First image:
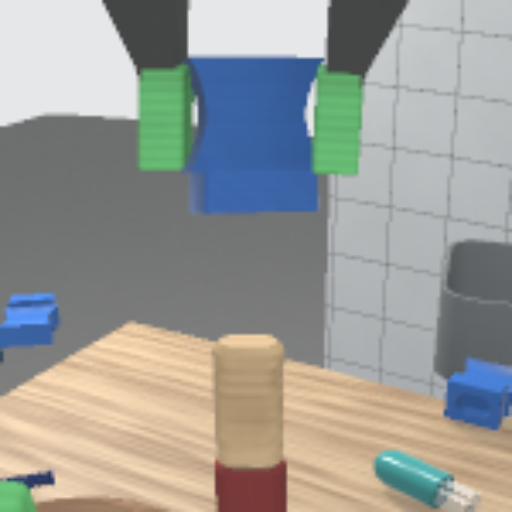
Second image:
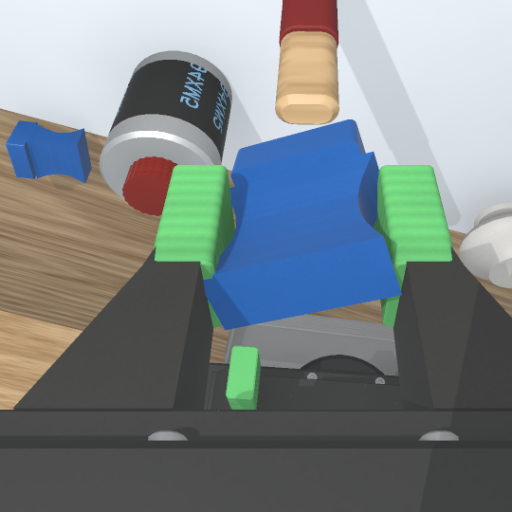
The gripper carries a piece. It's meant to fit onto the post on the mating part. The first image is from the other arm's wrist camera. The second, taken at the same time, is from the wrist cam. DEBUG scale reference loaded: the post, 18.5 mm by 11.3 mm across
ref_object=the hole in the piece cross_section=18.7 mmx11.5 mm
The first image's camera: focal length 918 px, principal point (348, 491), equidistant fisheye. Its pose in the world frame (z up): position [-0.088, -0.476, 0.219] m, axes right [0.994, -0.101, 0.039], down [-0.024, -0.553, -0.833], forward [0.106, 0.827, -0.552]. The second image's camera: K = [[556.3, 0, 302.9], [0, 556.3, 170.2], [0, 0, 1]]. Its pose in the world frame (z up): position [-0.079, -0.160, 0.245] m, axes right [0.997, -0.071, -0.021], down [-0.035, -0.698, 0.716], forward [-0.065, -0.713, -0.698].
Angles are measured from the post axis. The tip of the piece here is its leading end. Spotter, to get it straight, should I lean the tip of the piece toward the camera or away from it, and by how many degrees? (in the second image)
Toward the camera, 14.3°
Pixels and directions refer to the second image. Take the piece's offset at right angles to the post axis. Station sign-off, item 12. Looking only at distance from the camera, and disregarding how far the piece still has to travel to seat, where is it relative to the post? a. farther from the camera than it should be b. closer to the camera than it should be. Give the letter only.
b
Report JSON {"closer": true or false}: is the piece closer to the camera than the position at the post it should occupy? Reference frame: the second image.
{"closer": true}
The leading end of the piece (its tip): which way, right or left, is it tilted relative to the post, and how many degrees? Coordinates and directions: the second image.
Right, 1.9°
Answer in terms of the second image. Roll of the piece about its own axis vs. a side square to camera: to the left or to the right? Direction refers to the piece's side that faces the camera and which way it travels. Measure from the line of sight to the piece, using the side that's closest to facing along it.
Left
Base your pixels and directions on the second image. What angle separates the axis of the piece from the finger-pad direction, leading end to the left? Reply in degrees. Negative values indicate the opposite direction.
-2.9
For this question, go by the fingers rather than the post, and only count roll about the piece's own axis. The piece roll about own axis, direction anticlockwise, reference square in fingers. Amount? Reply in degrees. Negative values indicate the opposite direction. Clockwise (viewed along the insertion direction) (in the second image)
18.1
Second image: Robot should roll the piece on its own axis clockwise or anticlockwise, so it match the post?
clockwise
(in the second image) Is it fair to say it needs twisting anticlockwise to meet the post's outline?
No
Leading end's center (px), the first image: (252, 211)
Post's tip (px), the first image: (248, 340)
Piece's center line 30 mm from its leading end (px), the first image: (251, 92)
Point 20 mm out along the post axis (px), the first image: (247, 266)
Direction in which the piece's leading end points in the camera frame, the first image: [0.00, 0.94, 0.33]
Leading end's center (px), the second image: (308, 171)
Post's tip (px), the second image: (307, 114)
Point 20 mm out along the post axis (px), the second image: (305, 163)
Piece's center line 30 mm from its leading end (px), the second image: (301, 255)
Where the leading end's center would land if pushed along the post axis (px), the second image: (310, 88)
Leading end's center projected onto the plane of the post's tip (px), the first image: (253, 326)
